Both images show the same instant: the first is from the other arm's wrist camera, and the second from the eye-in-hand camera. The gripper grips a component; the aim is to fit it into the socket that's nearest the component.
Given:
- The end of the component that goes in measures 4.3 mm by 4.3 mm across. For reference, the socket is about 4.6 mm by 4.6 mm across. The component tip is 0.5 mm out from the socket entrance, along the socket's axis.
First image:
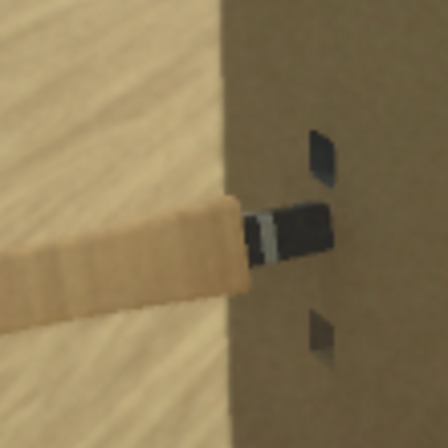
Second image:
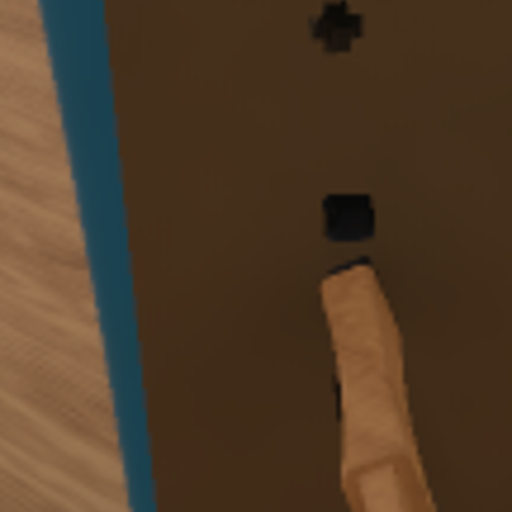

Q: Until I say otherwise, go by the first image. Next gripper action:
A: Tilt the component's rear end 7.7° further from the camera, pivoting on its leading end. Roll it 18.0° clockwise, as seen from its rear end. Move the component 0.58 cm toward the top of the picture and 0.23 cm nearer to the camera. Then push it straight in.
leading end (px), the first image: [319, 225]
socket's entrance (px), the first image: [322, 158]
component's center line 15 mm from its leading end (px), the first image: [174, 255]
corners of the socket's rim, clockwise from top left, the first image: [309, 126], [335, 142], [335, 191], [309, 175]
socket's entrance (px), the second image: [348, 217]
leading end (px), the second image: [355, 282]
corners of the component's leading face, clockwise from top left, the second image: [324, 270], [369, 253], [386, 295], [342, 312]
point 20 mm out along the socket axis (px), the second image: [332, 296]
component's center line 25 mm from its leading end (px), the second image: [370, 372]
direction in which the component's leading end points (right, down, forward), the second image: [-0.09, -0.25, 0.96]
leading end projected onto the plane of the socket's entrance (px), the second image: [356, 281]
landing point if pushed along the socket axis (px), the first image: [323, 225]

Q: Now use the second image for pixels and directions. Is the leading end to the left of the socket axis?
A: no

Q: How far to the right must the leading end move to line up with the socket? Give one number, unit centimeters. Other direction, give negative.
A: -0.18
